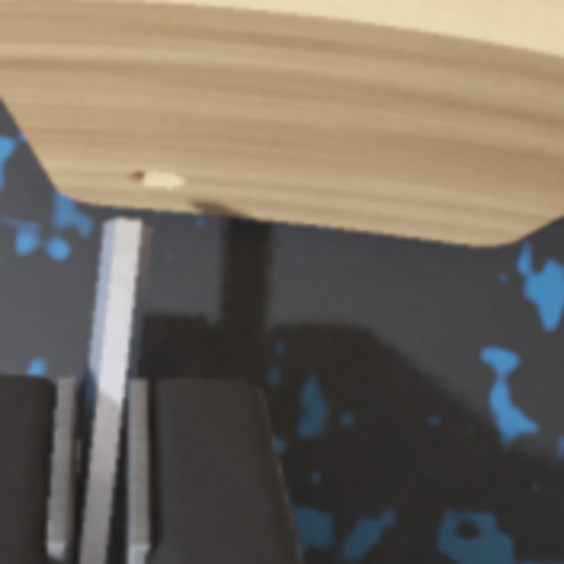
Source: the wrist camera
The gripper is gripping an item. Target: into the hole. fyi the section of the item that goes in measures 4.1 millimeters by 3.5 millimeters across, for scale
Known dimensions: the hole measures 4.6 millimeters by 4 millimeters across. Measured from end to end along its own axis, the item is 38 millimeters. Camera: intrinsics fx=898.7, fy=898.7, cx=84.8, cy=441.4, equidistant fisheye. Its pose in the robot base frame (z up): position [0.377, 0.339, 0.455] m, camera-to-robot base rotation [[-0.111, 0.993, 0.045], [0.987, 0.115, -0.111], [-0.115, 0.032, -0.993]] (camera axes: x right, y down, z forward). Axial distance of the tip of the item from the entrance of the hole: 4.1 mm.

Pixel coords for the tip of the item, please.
(128, 223)

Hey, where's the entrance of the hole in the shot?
(155, 179)

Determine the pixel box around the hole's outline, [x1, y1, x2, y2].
[130, 172, 180, 185]

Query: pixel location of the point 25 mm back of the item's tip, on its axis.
(97, 515)

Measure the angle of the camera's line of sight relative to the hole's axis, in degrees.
75°

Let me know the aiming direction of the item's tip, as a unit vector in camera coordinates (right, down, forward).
[0.11, -0.99, 0.01]

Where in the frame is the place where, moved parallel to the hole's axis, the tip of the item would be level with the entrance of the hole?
(133, 177)

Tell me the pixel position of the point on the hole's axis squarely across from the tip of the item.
(151, 225)

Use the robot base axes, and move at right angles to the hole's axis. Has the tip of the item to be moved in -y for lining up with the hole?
No

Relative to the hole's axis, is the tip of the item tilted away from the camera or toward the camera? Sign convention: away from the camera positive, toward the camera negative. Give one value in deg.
3

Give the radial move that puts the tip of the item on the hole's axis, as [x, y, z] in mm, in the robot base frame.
[0.0, 1.9, -0.1]

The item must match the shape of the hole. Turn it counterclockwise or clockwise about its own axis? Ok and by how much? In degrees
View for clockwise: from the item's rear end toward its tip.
Hard to tell from this view: somewhere between 13° clockwise and 19° counterclockwise. I'd look again from closer, or from another side.

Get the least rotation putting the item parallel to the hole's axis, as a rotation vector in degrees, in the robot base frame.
[0, 3, 0]

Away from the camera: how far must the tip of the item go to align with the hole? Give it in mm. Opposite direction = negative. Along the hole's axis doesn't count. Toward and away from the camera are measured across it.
0

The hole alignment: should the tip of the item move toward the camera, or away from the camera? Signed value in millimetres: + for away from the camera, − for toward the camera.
0
